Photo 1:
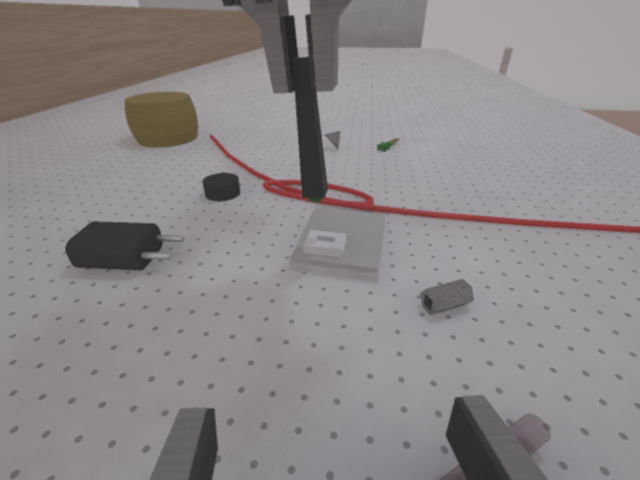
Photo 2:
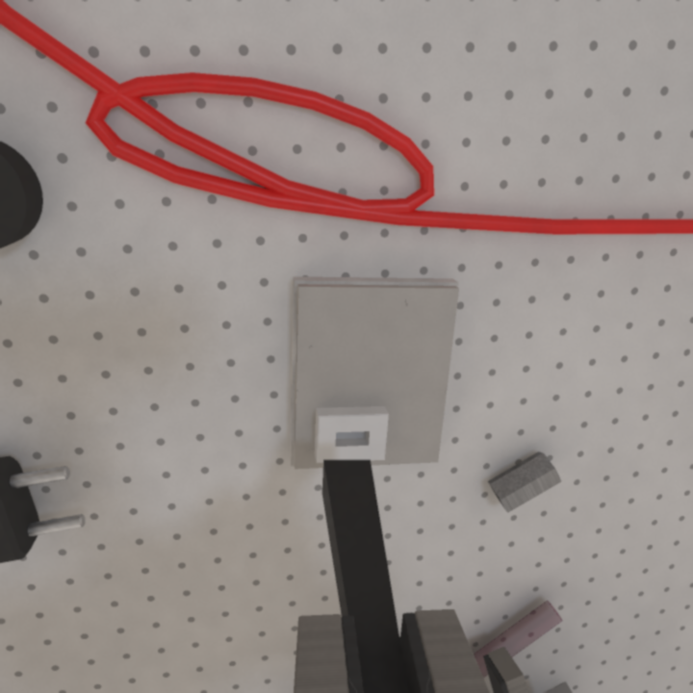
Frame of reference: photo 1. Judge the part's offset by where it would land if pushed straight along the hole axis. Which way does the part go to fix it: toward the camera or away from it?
Toward the camera, 5 mm.
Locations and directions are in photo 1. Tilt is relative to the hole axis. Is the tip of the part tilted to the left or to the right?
The tip is tilted to the right.
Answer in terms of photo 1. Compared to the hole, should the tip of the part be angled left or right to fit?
Left.
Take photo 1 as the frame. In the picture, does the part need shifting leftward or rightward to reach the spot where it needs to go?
It needs shifting rightward.
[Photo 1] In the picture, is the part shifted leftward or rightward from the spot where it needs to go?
It's shifted leftward.
